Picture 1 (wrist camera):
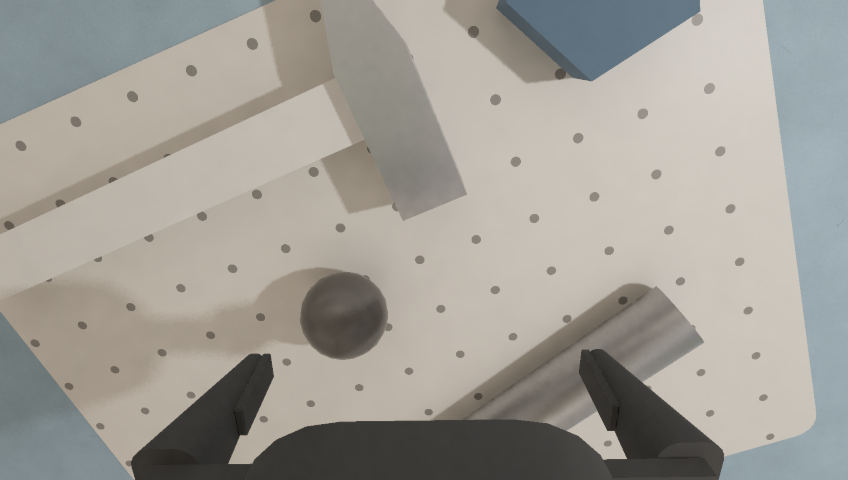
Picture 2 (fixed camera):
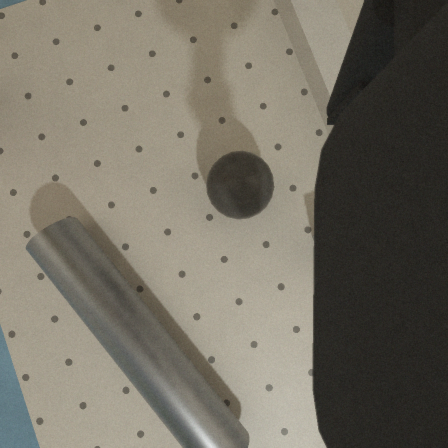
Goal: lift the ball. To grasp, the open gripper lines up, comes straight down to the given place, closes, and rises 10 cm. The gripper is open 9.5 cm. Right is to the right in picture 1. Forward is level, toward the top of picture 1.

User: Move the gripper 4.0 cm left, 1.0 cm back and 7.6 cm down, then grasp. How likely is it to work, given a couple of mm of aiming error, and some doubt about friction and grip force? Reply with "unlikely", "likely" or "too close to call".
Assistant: unlikely

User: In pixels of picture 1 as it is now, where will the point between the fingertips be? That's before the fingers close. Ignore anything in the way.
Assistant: (338, 285)

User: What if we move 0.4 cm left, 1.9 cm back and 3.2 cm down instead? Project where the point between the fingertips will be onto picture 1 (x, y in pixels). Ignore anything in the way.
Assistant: (414, 356)

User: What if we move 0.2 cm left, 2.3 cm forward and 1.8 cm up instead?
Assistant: (418, 329)

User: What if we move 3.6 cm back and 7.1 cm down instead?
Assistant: (424, 337)

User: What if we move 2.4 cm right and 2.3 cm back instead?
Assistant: (498, 422)

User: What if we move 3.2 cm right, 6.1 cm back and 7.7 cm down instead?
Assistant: (487, 375)

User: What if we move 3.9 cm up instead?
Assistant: (427, 462)
